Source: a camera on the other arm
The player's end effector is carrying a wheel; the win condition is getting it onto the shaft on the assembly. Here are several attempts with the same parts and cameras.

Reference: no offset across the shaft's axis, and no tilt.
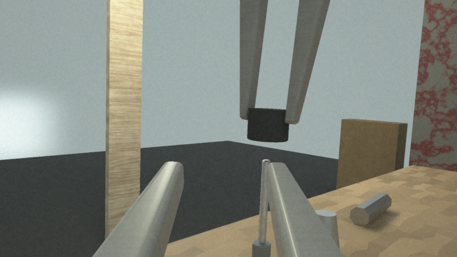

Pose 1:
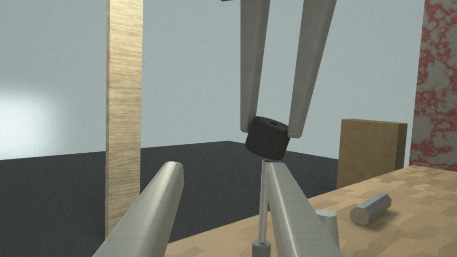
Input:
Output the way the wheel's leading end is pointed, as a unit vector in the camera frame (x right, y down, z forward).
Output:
[-0.29, 0.92, 0.24]

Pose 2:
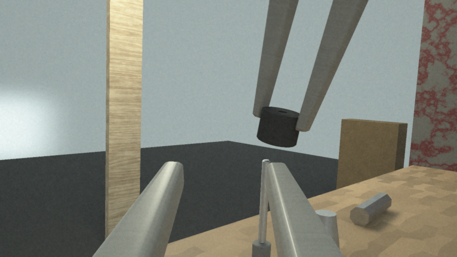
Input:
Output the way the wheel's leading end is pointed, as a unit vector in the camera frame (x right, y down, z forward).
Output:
[-0.17, 0.95, 0.26]

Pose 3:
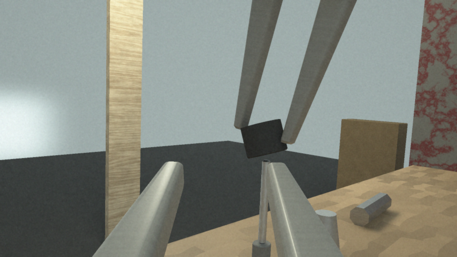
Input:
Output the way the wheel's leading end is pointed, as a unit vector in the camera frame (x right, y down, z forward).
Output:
[0.23, 0.97, -0.05]

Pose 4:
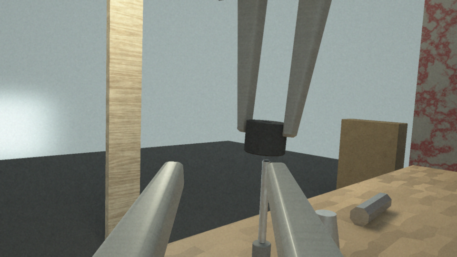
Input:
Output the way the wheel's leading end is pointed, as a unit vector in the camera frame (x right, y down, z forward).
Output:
[-0.08, 0.99, 0.12]

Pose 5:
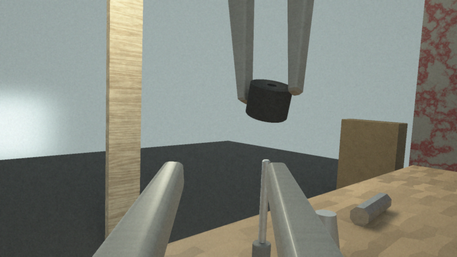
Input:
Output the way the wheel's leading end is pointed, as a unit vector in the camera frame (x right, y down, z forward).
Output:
[-0.14, 0.92, 0.37]
